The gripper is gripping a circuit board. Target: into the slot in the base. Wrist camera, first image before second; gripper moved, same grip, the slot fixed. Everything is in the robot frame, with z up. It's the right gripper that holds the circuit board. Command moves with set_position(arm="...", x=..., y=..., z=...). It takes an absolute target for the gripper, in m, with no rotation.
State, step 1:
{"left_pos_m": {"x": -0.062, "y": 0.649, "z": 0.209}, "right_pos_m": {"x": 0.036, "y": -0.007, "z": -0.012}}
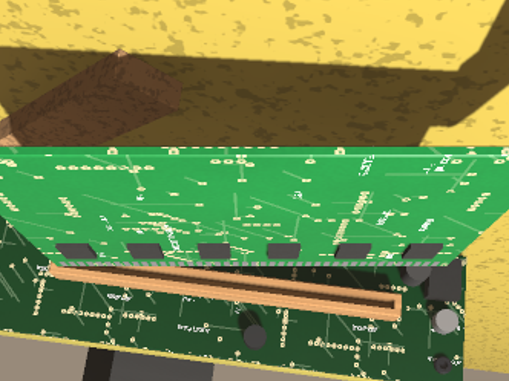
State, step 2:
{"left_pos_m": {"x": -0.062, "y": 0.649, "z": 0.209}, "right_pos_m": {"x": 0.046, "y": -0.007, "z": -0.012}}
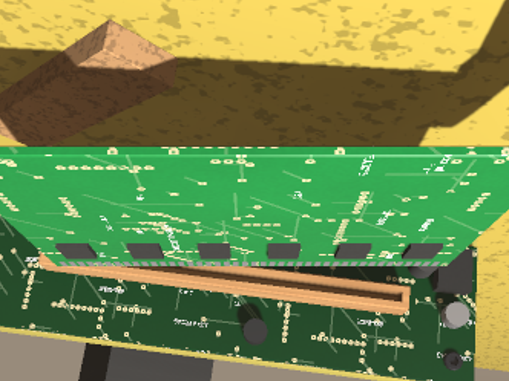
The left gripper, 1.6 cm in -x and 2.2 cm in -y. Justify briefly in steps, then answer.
Now at {"x": -0.062, "y": 0.649, "z": 0.209}
Move by {"x": -0.016, "y": -0.022, "z": 0.000}
x: -0.062 - 0.016 = -0.078
y: 0.649 - 0.022 = 0.627
z: 0.209 + 0.000 = 0.209
So: set_position(arm="left", x=-0.078, y=0.627, z=0.209)
